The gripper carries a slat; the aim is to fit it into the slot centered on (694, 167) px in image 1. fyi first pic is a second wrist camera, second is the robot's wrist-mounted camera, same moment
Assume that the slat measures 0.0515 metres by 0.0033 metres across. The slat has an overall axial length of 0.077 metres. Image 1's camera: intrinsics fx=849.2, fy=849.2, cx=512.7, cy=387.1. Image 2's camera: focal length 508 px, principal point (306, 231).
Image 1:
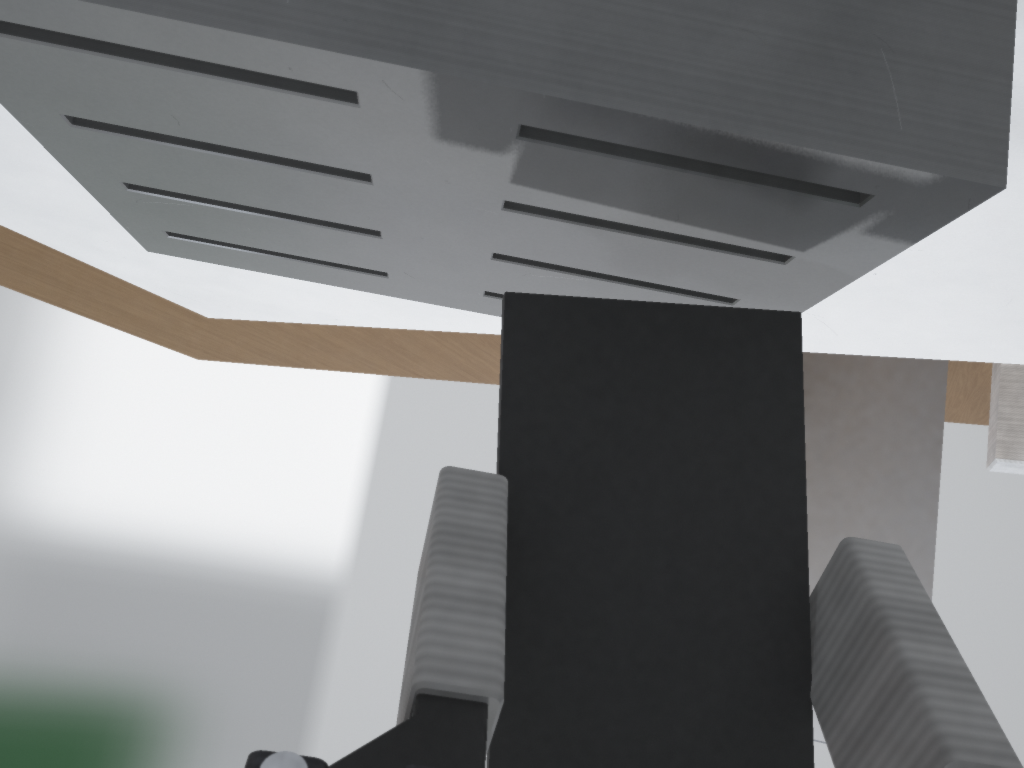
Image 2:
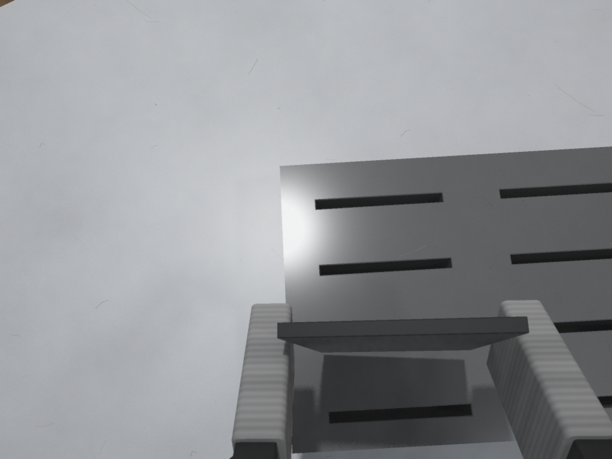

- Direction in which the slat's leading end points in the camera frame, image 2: [0.15, 0.27, 0.95]
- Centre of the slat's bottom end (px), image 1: (653, 304)

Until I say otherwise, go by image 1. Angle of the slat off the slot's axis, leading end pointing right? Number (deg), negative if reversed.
-7.4

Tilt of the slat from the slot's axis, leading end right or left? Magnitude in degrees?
Left, 7.4°

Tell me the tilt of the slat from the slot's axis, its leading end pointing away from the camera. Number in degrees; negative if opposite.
-2.2

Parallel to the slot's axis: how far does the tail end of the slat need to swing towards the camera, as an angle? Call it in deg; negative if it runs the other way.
2.2

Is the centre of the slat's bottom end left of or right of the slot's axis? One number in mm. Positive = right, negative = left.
-3.4
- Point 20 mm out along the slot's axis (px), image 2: (410, 418)
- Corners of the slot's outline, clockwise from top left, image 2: (328, 412), (470, 404), (472, 415), (329, 423)

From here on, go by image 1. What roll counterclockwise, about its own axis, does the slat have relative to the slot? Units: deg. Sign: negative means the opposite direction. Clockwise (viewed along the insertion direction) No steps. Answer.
-2.6
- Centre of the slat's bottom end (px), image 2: (394, 346)
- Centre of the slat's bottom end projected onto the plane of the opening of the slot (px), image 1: (664, 227)

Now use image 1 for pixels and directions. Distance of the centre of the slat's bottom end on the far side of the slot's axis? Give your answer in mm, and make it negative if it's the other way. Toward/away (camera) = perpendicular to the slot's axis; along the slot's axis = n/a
23.3

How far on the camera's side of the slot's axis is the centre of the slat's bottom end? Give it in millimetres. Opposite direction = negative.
-23.3
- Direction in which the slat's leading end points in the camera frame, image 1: [0.03, -0.98, 0.17]
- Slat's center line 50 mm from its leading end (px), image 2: (396, 336)
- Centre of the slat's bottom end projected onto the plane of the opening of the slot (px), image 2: (388, 348)
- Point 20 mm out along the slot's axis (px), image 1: (677, 297)
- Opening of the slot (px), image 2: (400, 413)
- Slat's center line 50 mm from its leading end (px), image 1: (653, 606)

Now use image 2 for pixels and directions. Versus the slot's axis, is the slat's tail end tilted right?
No

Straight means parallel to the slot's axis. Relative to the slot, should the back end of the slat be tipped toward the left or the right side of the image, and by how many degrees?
Toward the right side, 7.7 degrees
